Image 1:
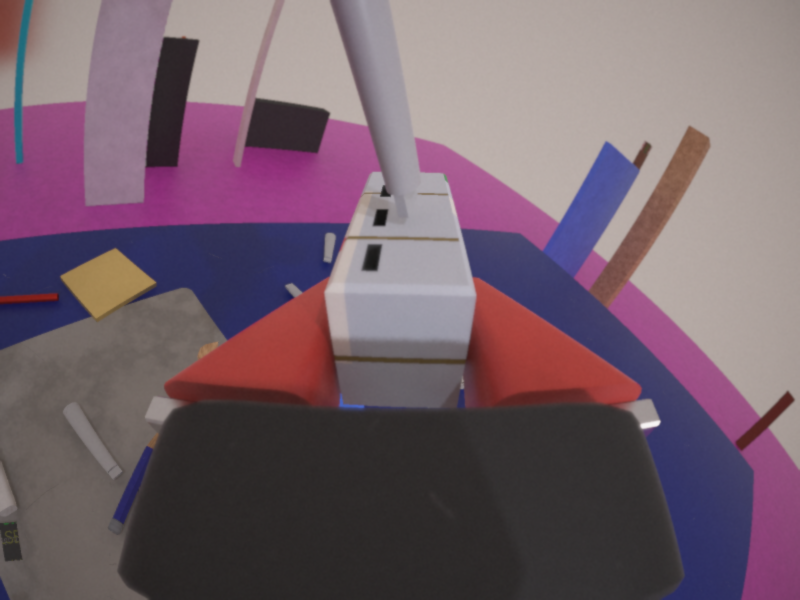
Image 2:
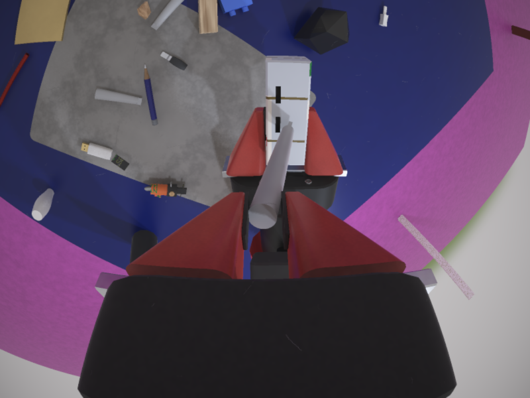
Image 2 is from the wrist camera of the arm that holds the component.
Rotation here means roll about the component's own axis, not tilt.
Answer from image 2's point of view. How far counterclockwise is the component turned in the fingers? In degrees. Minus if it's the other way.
-12
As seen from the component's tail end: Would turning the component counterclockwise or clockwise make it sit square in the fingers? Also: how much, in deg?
12 degrees counterclockwise
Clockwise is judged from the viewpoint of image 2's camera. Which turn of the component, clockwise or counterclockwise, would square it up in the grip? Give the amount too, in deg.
12 degrees counterclockwise
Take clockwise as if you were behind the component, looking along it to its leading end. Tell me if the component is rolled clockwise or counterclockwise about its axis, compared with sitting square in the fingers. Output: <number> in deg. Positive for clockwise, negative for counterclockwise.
12
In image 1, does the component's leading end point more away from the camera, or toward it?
Away
